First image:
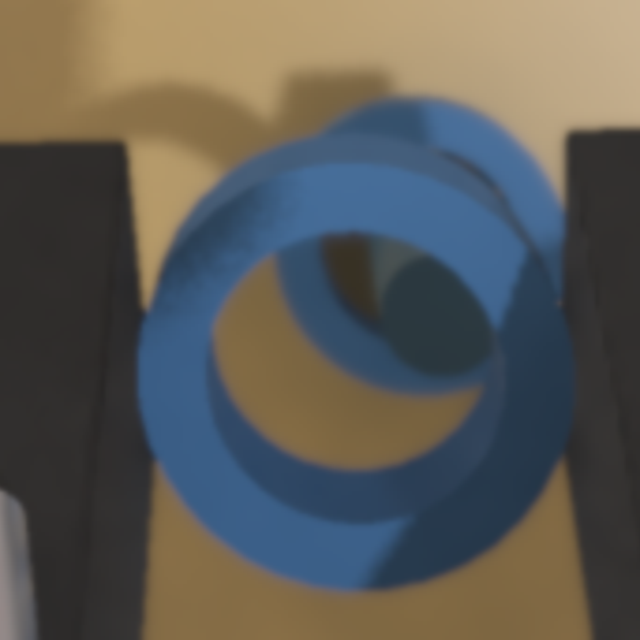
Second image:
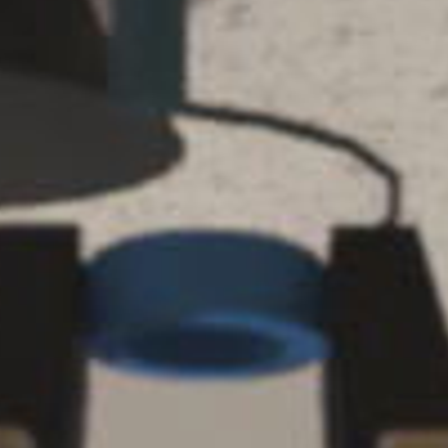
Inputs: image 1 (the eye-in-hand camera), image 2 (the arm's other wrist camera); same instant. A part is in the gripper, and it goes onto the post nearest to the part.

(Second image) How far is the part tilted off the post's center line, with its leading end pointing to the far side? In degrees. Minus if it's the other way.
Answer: 7
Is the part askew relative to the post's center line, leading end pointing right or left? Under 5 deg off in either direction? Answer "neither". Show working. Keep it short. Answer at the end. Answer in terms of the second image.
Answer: Leading end at (205, 266)
10 mm back along its center line: (204, 391)
If it were straight, that would be at (204, 395)
The difference has a component of 0.1 px left
At about 13.08 px/mm, that's 0.1 / 13.08 = 0.0 mm
Its back end leans asin(0.0 / 10) = 0° that way
=> neither
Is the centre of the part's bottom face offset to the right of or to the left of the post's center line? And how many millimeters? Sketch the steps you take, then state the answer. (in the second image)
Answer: Leading end at (205, 266), post at (148, 110)
Gap along the axis ≈ 12.3 mm
Pushed straight on, it lands at (206, 114)
Its miss has a component of 58.3 px right
Scale that way ≈ 12.53 px/mm
Offset = 58.3 / 12.53 = 4.7 mm
=> Right, 4.7 mm
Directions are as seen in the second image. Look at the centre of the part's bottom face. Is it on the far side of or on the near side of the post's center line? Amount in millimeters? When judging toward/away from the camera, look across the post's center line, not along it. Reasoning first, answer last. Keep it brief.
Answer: Leading end at (205, 266), post at (148, 110)
Gap along the axis ≈ 12.3 mm
Pushed straight on, it lands at (206, 114)
Its miss has a component of 4.0 px to the far side
Scale that way ≈ 3.36 px/mm
Offset = 4.0 / 3.36 = 1.2 mm
=> Far side, 1.2 mm
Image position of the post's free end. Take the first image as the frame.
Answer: (441, 315)
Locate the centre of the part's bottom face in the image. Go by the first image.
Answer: (352, 332)
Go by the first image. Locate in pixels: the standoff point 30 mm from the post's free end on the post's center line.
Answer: (480, 442)
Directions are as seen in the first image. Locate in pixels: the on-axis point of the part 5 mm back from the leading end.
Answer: (353, 366)
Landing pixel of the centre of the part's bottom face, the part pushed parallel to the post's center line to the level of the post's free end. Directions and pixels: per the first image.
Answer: (350, 292)
